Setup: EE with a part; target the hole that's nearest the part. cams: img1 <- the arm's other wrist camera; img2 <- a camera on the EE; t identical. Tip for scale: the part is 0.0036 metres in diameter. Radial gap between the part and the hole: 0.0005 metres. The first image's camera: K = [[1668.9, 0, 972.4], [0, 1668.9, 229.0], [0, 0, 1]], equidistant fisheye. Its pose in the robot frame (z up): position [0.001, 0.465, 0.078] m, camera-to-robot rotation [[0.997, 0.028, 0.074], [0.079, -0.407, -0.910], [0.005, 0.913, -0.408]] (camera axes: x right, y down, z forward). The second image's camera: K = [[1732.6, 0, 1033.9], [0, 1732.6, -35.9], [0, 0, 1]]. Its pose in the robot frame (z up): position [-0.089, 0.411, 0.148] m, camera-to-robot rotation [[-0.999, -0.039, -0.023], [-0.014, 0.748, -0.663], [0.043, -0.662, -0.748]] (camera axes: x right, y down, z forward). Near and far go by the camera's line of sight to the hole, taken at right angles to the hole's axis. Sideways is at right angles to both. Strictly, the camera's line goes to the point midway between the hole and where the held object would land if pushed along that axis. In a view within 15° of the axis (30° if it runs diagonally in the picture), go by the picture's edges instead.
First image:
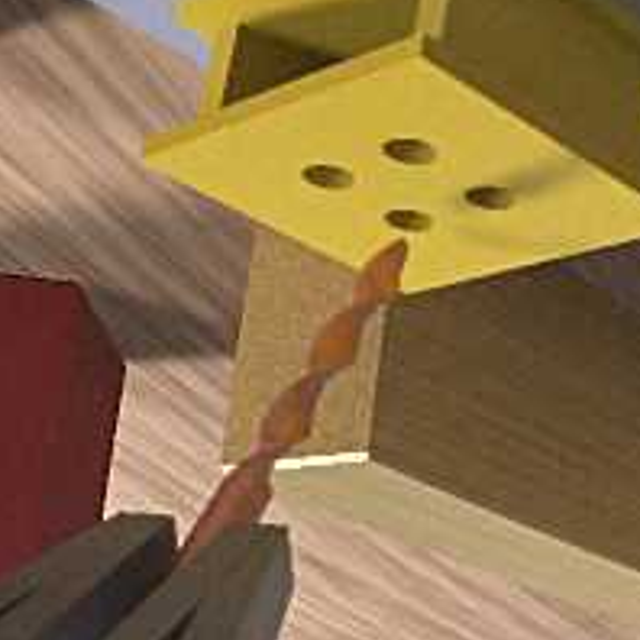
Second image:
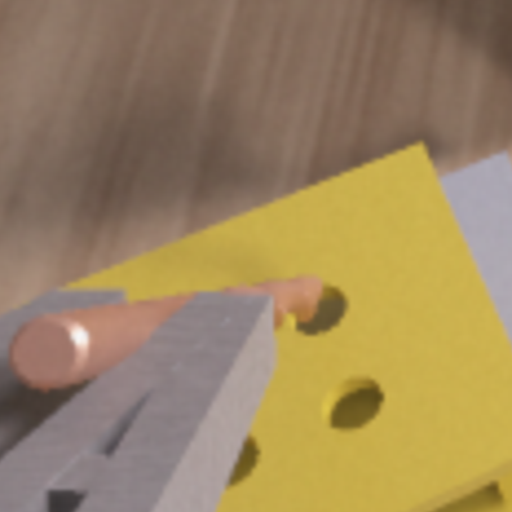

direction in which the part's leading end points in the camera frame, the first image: [0.09, -0.53, 0.84]
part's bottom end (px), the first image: (398, 254)
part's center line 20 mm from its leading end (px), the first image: (301, 403)
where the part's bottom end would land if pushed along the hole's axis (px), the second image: (319, 320)
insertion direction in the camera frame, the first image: [0.00, -0.91, 0.41]
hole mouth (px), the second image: (318, 310)
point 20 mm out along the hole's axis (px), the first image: (381, 451)
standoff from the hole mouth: 3.5 mm
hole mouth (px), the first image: (410, 220)
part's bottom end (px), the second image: (307, 298)

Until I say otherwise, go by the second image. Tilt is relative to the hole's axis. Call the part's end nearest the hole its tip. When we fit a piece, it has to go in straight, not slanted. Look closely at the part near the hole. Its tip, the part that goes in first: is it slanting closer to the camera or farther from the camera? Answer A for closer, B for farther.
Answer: B

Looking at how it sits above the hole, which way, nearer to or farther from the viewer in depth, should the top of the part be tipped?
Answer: Away from the viewer
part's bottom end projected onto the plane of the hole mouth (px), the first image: (403, 216)
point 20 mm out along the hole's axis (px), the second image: (244, 167)

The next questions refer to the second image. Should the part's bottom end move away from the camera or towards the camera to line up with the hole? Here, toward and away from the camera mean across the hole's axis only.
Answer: away

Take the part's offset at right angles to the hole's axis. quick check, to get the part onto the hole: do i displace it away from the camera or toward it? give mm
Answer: away from the camera, 1.0 mm

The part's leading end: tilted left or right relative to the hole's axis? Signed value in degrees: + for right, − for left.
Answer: 12

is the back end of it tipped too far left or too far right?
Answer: left
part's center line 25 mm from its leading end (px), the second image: (213, 317)
